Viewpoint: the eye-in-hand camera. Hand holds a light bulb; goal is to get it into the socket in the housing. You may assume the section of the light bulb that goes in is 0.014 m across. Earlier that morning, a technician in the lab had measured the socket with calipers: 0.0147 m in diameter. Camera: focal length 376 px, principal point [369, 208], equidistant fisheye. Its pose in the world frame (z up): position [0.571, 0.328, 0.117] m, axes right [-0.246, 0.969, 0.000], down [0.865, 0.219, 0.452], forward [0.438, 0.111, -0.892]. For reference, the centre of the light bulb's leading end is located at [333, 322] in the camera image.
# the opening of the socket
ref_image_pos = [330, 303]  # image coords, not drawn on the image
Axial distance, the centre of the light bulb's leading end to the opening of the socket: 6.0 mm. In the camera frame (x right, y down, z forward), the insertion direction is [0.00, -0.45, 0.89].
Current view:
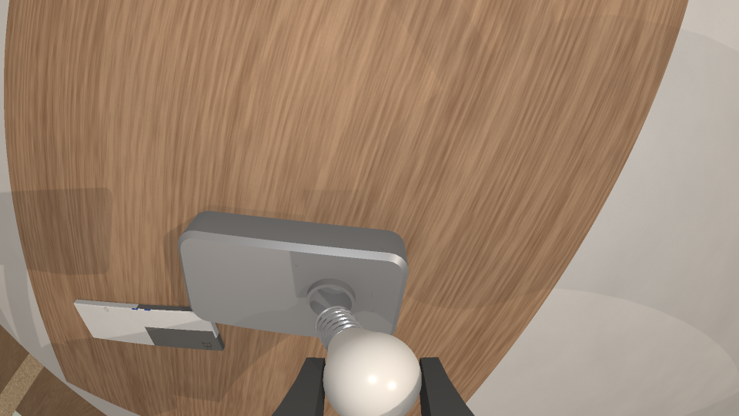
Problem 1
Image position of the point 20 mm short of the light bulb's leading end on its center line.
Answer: [357, 357]
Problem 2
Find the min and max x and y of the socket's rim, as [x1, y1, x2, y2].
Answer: [309, 287, 351, 319]
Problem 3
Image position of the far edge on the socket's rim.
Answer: [328, 318]
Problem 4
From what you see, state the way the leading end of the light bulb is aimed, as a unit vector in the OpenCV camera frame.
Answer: [-0.43, -0.28, 0.86]
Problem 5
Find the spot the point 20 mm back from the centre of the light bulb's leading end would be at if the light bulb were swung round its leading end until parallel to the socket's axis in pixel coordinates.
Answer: [328, 368]
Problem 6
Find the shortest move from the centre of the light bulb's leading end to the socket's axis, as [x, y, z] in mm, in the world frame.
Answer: [-2.7, -1.9, 0.0]
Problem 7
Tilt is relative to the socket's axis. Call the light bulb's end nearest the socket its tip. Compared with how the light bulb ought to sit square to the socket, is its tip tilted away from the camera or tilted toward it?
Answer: Away from the camera
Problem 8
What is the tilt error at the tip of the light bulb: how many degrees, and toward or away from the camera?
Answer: 12° away from the camera
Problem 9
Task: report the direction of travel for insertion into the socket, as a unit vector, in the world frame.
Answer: [0.00, 0.00, -1.00]
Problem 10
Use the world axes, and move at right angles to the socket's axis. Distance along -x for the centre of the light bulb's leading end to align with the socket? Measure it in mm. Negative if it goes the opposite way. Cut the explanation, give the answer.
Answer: 2.7
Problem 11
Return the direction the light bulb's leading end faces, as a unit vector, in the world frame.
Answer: [0.24, -0.38, -0.89]
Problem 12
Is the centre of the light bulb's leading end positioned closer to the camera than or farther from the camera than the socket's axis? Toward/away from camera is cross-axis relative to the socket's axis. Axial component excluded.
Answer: Farther
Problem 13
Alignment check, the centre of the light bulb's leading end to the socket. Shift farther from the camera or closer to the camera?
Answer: Closer
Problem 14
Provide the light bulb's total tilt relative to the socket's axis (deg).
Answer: 27
